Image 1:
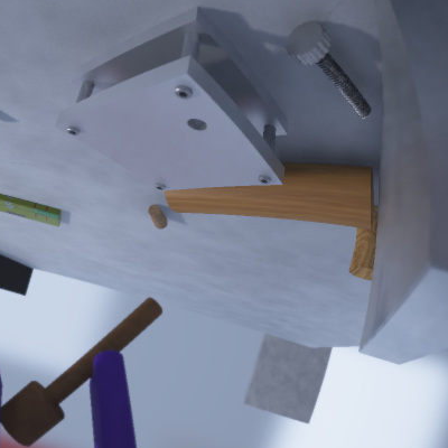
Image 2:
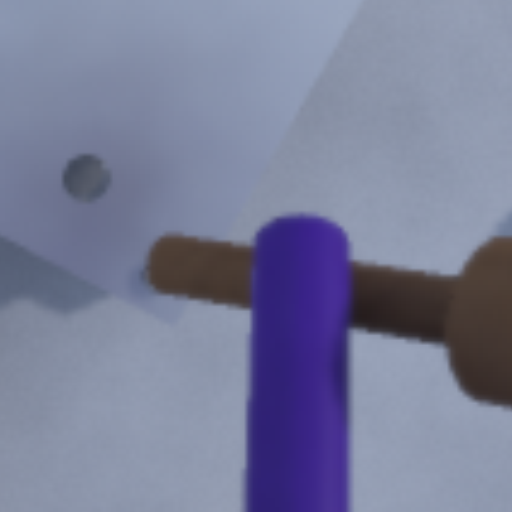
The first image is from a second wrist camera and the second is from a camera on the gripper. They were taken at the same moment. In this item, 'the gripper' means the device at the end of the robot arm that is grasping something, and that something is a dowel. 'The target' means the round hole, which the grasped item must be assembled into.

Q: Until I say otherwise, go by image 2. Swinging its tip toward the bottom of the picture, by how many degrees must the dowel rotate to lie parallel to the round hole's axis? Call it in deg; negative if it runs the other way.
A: -0.9
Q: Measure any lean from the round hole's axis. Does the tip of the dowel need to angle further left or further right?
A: Further right
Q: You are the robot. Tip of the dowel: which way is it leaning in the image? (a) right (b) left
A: b
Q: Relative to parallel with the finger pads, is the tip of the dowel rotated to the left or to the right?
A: Left
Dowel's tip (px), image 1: (156,304)
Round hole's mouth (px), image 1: (197,124)
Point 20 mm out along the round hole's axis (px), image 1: (186,178)
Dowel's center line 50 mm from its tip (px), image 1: (21,421)
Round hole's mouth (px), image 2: (86,178)
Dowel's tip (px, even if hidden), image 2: (164,263)
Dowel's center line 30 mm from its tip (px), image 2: (401,303)
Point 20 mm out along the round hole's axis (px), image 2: (108,199)
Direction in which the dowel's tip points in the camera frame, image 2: [-0.74, -0.15, 0.66]
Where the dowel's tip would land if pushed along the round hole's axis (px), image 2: (86,182)
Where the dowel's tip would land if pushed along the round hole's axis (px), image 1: (198,124)
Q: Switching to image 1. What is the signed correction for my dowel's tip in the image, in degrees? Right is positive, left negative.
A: -30.8°
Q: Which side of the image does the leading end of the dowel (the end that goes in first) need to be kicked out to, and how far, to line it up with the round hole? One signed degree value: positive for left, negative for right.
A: 30.8°
